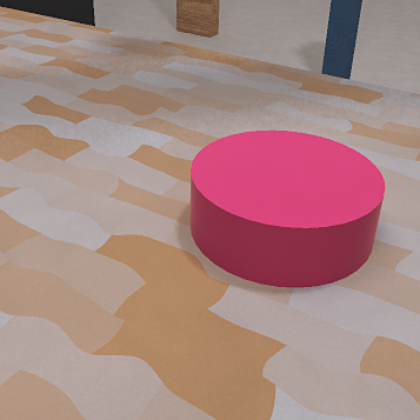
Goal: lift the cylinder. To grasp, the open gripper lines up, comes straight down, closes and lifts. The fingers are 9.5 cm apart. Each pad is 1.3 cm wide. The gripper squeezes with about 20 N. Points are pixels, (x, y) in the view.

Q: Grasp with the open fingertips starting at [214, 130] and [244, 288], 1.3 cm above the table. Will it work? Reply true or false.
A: true
